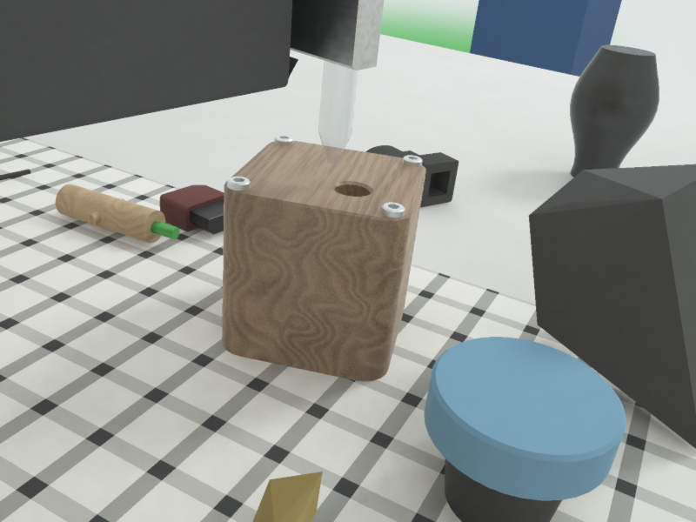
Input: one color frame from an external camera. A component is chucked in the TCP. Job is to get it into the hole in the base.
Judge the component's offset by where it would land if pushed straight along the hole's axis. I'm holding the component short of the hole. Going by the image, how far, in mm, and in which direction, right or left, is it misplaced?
7.2 mm, left
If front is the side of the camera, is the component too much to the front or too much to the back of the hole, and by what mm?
Too much to the back, 1.6 mm.
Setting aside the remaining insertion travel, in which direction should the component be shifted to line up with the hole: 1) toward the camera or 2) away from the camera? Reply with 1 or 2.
1
